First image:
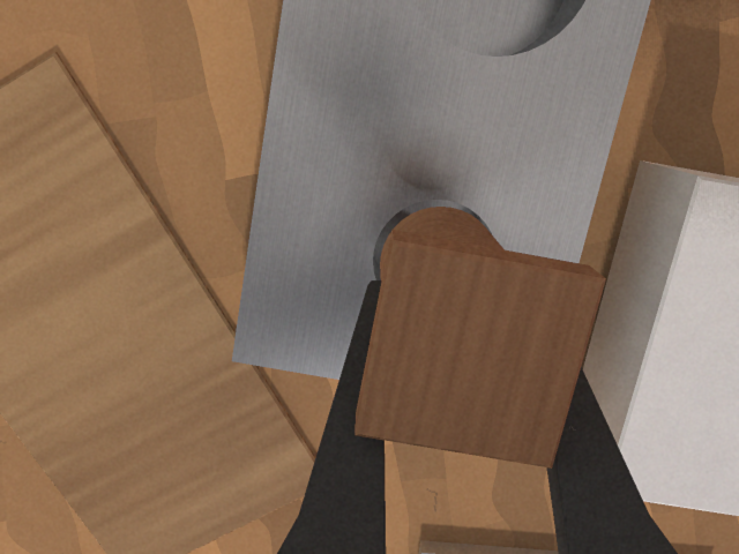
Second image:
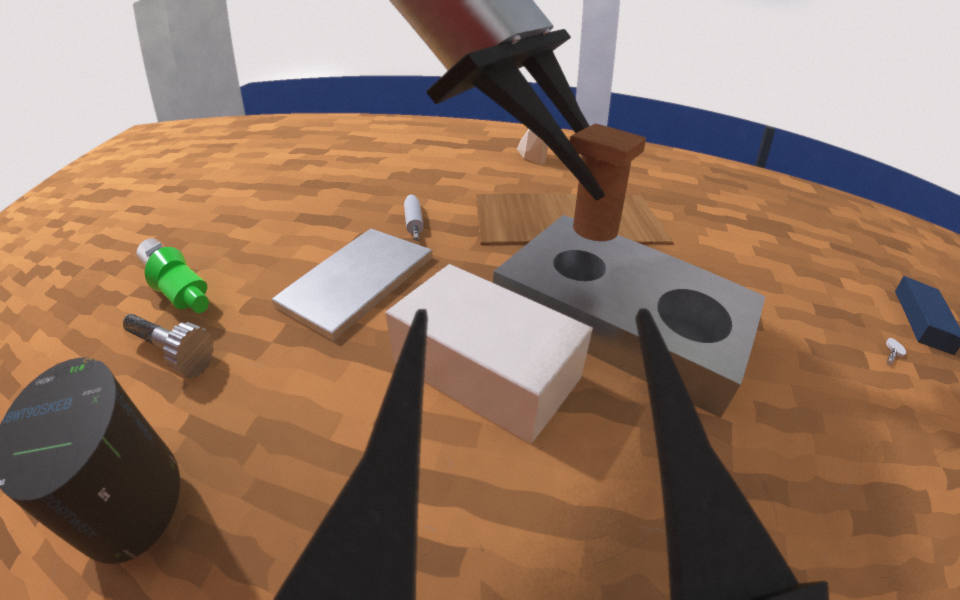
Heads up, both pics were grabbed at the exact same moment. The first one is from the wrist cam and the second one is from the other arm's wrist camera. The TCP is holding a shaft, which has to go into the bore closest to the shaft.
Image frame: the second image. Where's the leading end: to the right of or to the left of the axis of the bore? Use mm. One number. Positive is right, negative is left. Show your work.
Leading end at (595, 228), bore at (579, 264)
Gap along the axis ≈ 20.4 mm
Pushed straight in, it lands at (589, 266)
Its miss has a component of 9.6 px right
Scale that way ≈ 2.1 px/mm
Offset = 9.6 / 2.1 = 4.6 mm
Answer: 4.6
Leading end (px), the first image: (439, 265)
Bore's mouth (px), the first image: (435, 261)
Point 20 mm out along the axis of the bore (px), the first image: (445, 288)
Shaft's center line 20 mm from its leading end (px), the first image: (452, 298)
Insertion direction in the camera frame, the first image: [0.00, -0.26, 0.96]
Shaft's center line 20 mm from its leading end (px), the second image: (602, 188)
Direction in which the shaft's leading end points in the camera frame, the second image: [0.00, 0.76, 0.65]
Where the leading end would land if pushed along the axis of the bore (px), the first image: (429, 240)
